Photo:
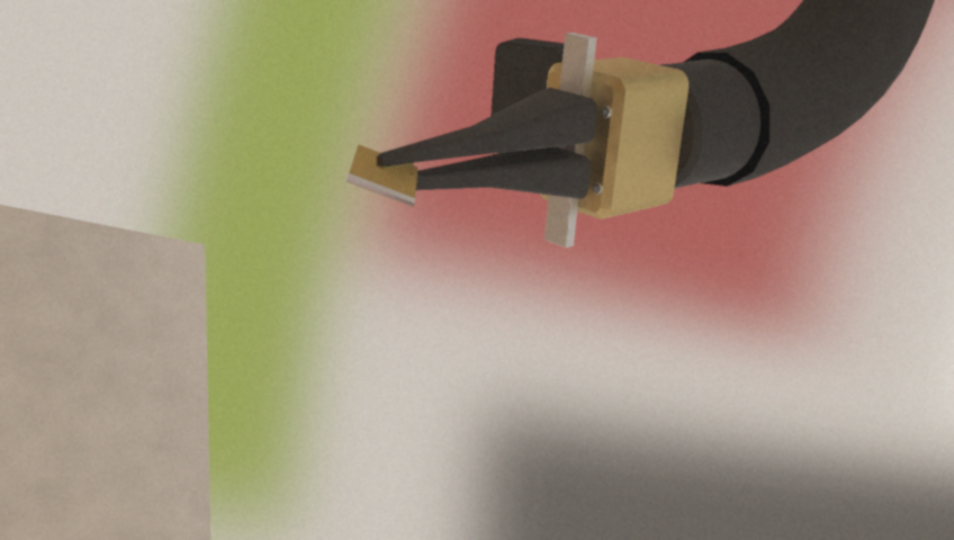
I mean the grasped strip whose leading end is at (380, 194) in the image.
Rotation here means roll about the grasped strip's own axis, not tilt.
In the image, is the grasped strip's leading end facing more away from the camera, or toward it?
toward

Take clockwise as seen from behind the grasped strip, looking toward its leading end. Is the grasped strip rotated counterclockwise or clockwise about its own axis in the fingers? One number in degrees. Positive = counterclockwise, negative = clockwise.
18

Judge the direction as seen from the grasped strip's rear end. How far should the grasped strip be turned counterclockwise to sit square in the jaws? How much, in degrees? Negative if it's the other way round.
-18
